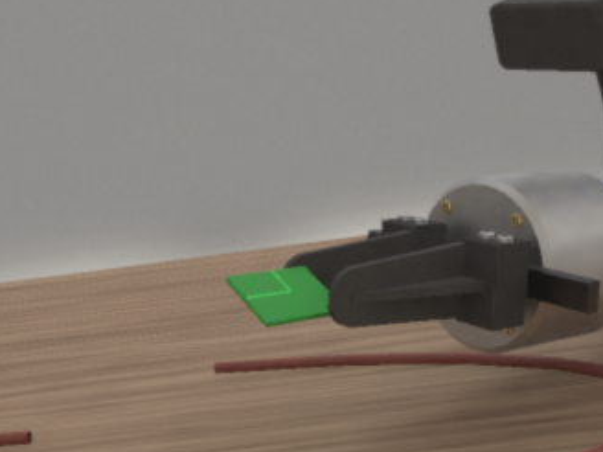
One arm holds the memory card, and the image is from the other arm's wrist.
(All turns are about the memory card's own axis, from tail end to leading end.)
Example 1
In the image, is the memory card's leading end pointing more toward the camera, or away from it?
toward
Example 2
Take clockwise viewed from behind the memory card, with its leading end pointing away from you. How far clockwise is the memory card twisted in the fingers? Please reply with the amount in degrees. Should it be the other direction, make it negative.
-25
